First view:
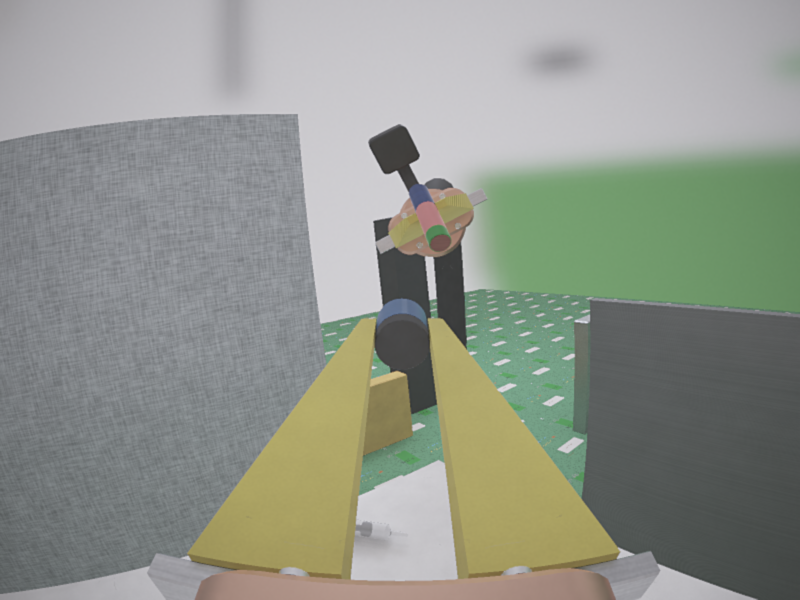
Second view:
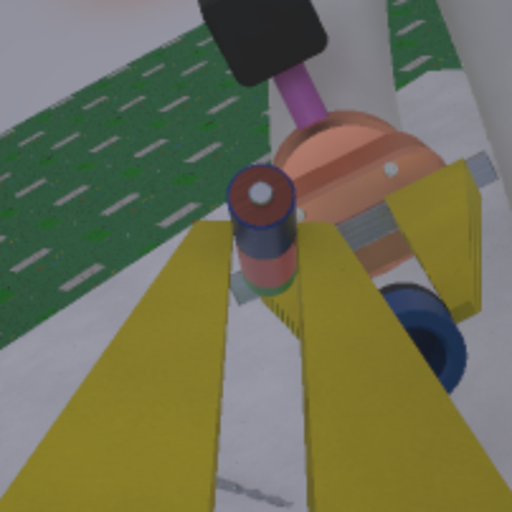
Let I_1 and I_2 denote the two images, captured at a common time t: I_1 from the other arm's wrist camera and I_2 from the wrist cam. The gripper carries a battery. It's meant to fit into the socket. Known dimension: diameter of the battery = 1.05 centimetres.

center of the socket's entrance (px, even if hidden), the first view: [401, 321]
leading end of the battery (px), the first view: [440, 243]
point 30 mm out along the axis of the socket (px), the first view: [401, 297]
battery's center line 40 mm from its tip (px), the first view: [419, 195]
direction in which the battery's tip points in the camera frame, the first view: [0.19, 0.71, -0.68]
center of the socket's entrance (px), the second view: [415, 360]
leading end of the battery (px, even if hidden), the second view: [269, 270]
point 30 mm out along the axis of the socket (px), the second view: [436, 410]
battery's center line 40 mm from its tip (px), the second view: [262, 203]
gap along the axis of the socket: 10.9 mm
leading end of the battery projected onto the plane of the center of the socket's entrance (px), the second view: [269, 258]
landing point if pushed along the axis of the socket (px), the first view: [443, 249]
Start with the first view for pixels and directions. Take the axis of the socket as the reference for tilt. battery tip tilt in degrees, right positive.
6.2
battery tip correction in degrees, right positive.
-6.2
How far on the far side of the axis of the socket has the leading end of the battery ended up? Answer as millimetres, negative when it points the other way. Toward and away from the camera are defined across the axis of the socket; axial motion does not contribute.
-29.2
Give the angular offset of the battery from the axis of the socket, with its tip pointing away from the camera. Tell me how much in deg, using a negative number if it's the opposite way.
27.1
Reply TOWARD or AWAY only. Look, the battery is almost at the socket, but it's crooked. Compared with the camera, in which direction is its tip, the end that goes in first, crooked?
AWAY
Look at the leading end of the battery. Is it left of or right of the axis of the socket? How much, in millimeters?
right, 22.8 mm
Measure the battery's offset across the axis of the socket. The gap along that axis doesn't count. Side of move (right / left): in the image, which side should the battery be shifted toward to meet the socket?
Left
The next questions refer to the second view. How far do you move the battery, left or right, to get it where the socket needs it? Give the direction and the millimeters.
24.0 mm right
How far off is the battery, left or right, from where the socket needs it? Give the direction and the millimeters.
24.0 mm left
